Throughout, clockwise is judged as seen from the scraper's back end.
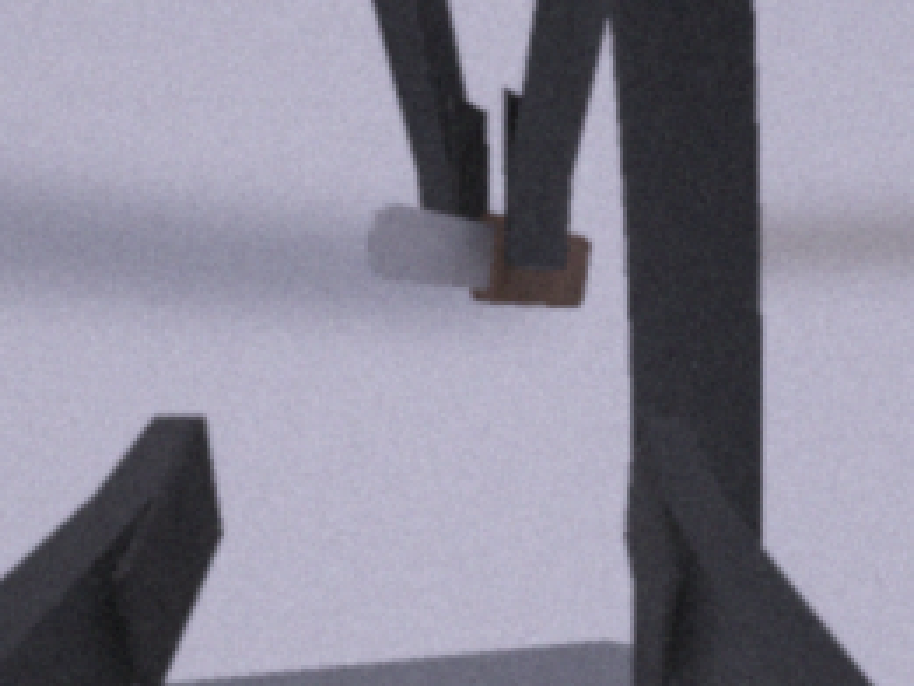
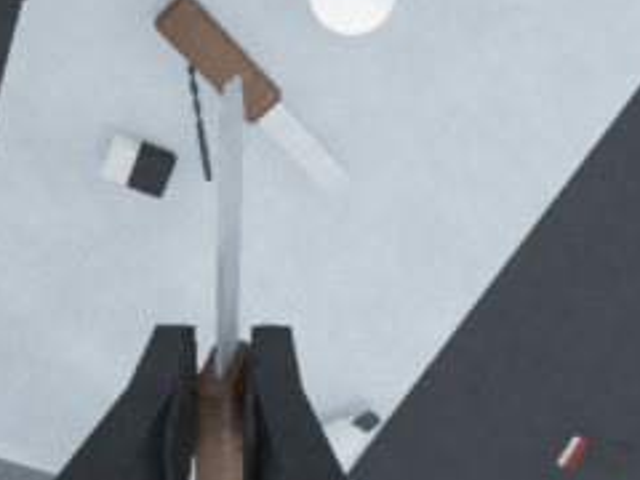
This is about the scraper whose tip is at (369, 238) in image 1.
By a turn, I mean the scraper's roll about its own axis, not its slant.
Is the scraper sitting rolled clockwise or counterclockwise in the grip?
Counterclockwise
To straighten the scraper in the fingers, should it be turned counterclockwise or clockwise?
Clockwise
